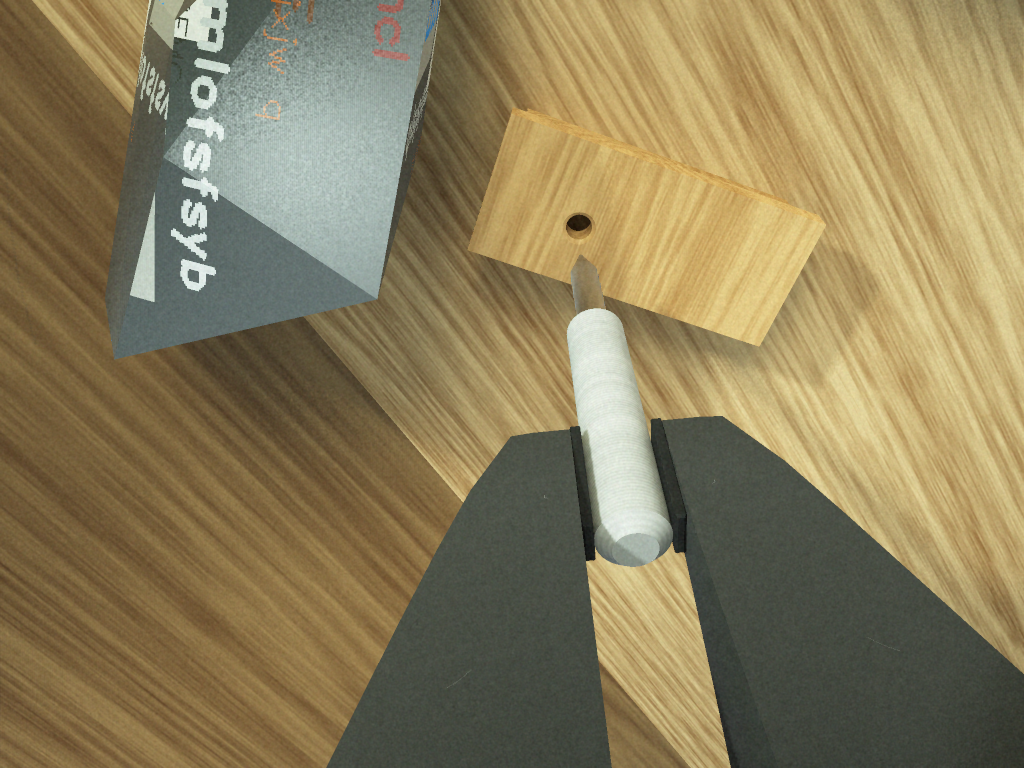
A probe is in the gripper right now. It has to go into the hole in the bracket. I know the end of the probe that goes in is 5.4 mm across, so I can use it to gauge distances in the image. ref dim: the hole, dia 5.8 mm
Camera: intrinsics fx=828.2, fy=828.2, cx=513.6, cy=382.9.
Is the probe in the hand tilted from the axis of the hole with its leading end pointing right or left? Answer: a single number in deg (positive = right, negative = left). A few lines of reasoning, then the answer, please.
Leading end at [580, 256]
50 mm back along its center line: [607, 400]
If it were straight, that would be at [586, 378]
The difference has a component of 20.0 px right
At about 6.6 px/mm, that's 20.0 / 6.6 = 3.0 mm
Its back end leans asin(3.0 / 50) = 3° that way, so its leading end points left
So: -3

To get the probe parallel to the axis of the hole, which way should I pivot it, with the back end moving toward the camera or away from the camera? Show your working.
If it were straight, the probe would be seen about 21° from end-on
It's seen about 26° from end-on
Its back end leans 26 - 21 = 5° away from the camera, so its leading end points toward the camera
So: toward

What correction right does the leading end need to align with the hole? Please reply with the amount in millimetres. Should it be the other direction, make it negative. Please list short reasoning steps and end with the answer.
Leading end at [580, 256], hole at [579, 228]
Gap along the axis ≈ 16.3 mm
Pushed straight in, it lands at [579, 229]
Its miss has a component of 0.3 px right
Scale that way ≈ 4.56 px/mm
Offset = 0.3 / 4.56 = 0.1 mm
So: -0.1
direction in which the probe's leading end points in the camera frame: [-0.02, -0.57, 0.82]
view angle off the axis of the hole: 20°
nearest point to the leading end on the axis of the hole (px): [580, 255]
